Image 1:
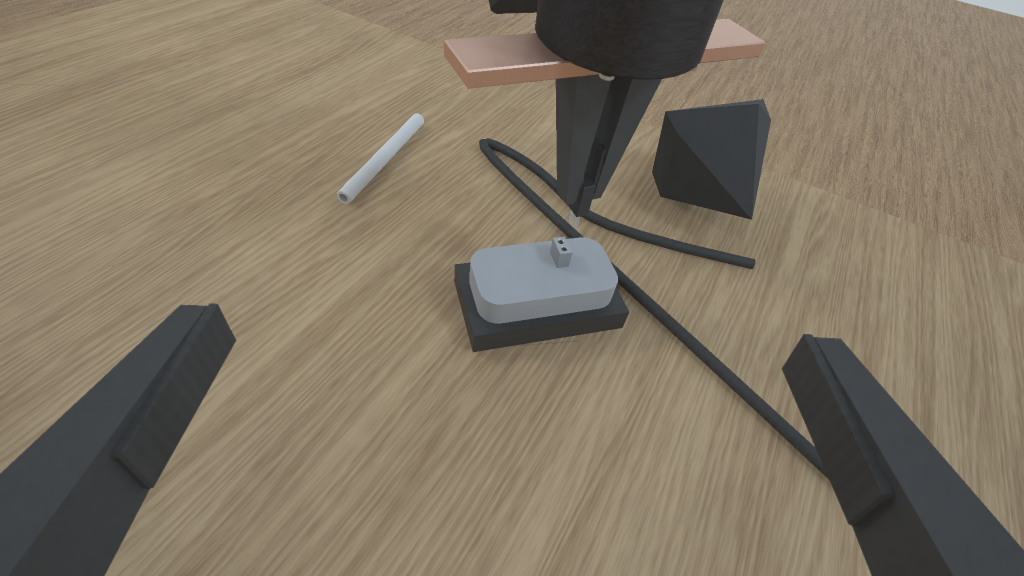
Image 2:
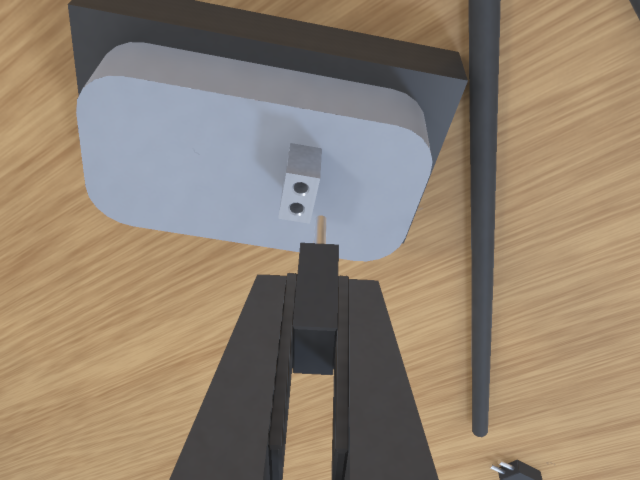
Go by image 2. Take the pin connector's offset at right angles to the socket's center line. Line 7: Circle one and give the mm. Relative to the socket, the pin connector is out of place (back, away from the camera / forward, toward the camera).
Forward, toward the camera, 2.4 mm
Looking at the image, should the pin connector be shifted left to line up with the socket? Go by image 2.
Yes
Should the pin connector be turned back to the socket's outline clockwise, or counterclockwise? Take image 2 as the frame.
clockwise
